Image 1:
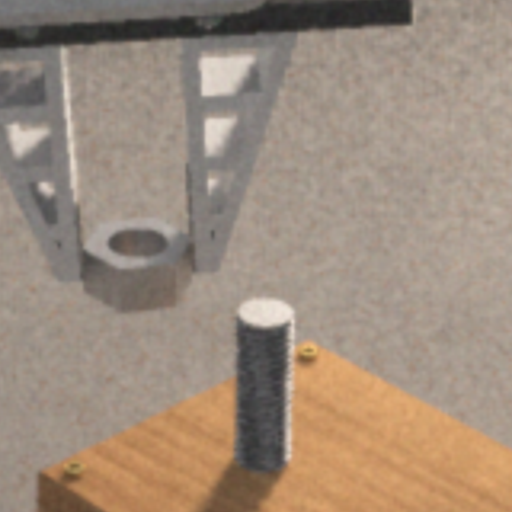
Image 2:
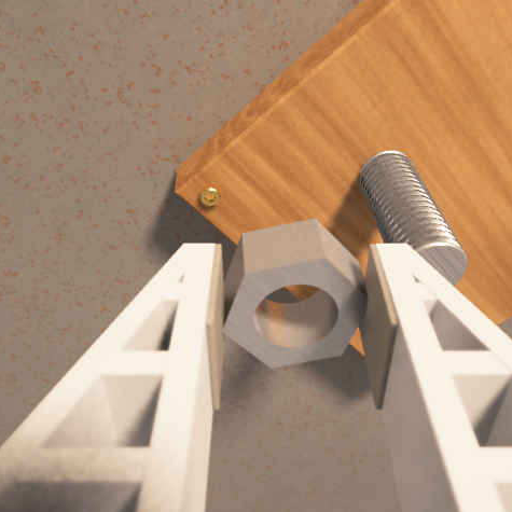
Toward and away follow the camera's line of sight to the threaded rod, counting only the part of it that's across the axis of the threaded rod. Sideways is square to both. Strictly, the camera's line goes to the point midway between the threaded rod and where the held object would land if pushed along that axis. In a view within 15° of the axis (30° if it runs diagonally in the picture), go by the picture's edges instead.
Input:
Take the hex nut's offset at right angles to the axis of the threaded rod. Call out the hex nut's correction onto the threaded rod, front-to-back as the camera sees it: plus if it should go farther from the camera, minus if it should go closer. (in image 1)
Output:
-3 mm

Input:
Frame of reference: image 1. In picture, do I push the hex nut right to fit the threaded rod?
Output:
Yes
